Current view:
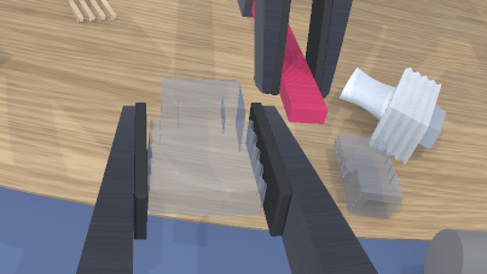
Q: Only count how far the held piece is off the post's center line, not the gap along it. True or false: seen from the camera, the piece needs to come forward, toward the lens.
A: False

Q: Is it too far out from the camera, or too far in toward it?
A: Too far in toward the camera, 13.5 mm.

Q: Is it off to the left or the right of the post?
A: left

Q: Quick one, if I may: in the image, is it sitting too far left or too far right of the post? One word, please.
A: left

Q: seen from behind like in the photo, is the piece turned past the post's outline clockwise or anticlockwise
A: anticlockwise
